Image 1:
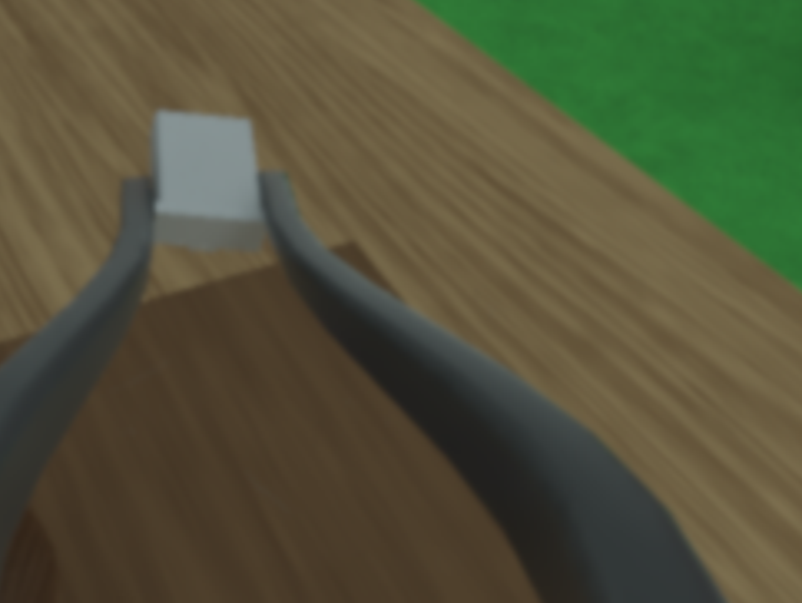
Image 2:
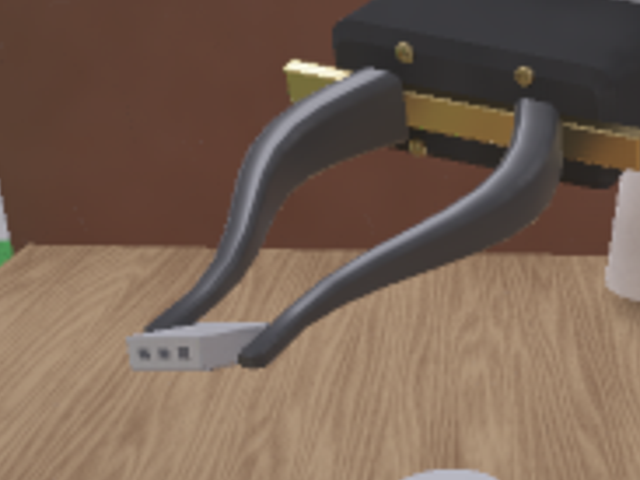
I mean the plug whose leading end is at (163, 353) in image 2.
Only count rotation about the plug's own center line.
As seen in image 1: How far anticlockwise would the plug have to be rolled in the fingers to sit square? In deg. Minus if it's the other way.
11.6
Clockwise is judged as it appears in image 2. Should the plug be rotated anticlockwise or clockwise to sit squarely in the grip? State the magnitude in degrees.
11.6 degrees clockwise
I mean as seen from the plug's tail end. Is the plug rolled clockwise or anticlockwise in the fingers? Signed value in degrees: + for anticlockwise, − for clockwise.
-11.6
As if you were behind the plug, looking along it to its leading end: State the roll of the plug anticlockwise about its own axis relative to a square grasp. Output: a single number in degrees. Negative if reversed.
-11.6
